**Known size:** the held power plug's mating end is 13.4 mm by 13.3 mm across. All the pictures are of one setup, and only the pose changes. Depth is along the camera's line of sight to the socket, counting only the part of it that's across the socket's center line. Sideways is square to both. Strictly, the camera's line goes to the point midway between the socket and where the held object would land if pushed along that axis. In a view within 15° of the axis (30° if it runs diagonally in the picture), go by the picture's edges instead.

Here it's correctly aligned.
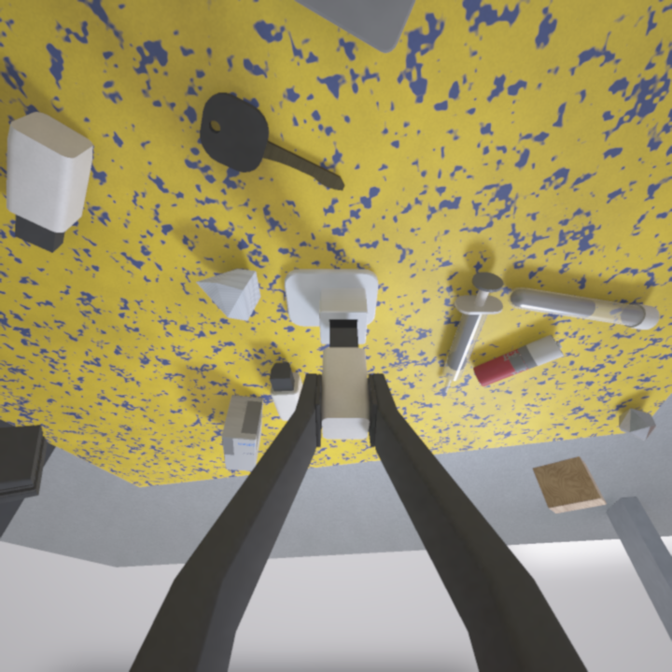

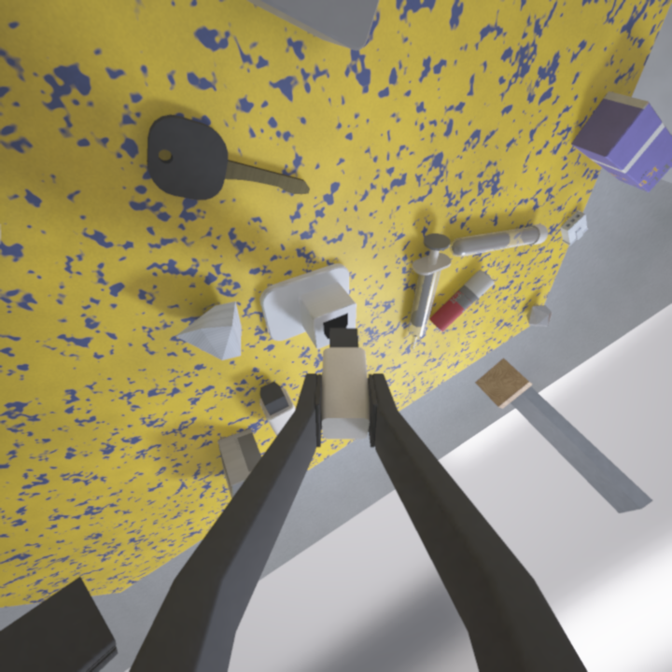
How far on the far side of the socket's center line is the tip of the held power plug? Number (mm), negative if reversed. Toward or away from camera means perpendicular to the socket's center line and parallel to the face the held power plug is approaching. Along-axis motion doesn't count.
-0.1
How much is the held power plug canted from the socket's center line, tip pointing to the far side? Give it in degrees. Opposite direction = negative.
14
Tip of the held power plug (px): (343, 337)
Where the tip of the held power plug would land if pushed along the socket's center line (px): (336, 326)
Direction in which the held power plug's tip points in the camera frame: [0.00, -0.73, 0.68]
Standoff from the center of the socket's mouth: 7.9 mm

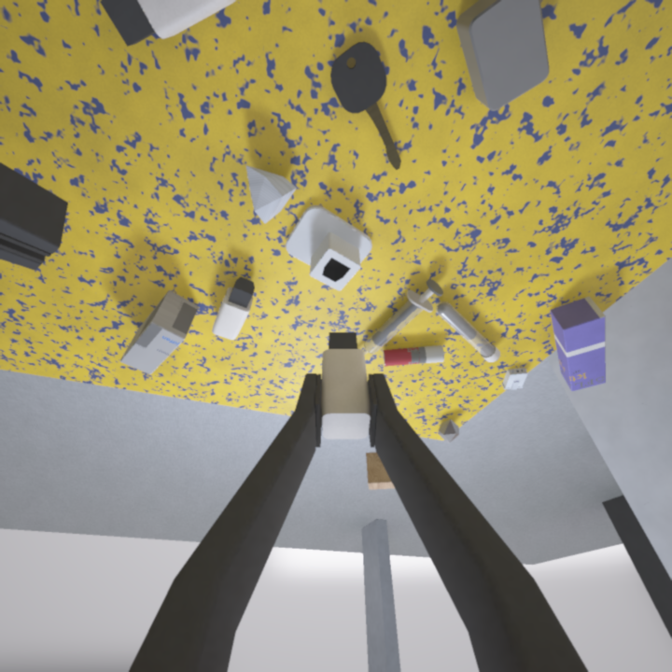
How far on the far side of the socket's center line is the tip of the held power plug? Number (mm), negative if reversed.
2.6
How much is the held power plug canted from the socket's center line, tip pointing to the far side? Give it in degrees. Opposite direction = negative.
6
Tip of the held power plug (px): (342, 341)
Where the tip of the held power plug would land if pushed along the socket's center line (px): (341, 274)
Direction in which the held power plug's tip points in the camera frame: [-0.01, -0.66, 0.75]
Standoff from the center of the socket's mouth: 56.4 mm

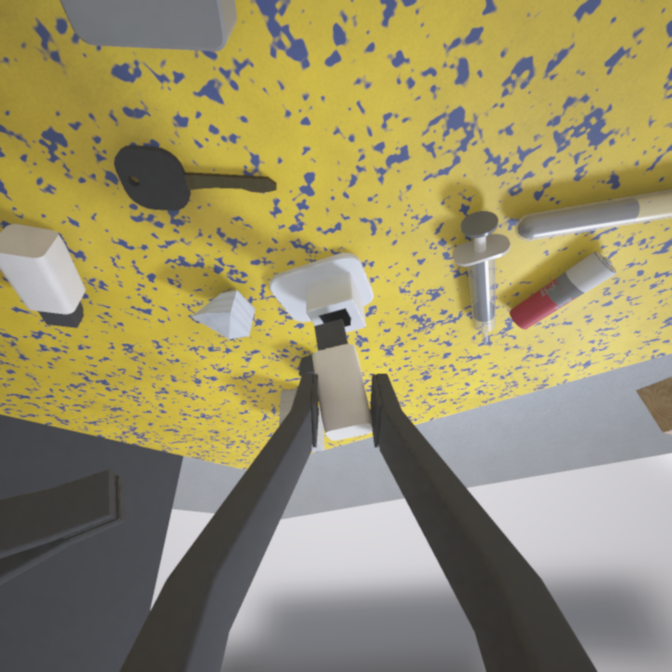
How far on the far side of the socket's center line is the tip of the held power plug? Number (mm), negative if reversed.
-2.0
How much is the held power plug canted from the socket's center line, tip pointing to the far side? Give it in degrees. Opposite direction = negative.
-6
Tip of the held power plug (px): (330, 329)
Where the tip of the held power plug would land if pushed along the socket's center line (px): (330, 318)
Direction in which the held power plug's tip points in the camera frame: [-0.16, -0.85, 0.50]
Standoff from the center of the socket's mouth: 6.8 mm
